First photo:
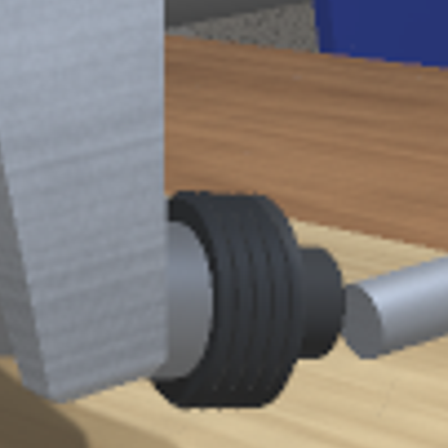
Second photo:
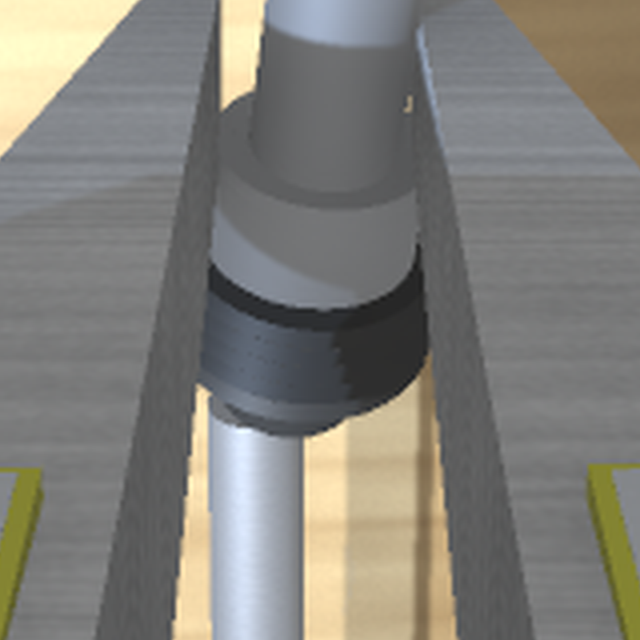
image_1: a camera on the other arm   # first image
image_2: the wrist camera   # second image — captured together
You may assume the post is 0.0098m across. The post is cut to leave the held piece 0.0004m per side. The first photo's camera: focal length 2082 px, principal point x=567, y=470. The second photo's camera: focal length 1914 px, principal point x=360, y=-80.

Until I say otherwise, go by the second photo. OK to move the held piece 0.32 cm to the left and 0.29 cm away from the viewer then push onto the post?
Not yet. Swing the held piece's tail end 6.1° to the left and 14.1° away from the viewer, pivoting on its leading end. Then make that move, and slide it straight on.
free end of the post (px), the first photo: x=359, y=322
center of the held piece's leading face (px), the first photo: x=318, y=303
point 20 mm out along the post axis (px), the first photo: x=224, y=363
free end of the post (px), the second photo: x=255, y=401
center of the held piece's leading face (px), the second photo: x=287, y=386
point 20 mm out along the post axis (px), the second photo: x=253, y=224
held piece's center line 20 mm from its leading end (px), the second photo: x=310, y=235
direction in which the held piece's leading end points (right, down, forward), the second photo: [-0.13, 0.84, 0.53]
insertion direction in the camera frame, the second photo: [-0.01, 0.95, 0.32]
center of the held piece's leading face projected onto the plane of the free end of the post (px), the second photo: x=287, y=416
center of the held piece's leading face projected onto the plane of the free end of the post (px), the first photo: x=341, y=296
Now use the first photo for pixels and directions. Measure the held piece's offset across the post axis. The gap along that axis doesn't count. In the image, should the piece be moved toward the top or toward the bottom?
Bottom
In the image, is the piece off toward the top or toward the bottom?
Top
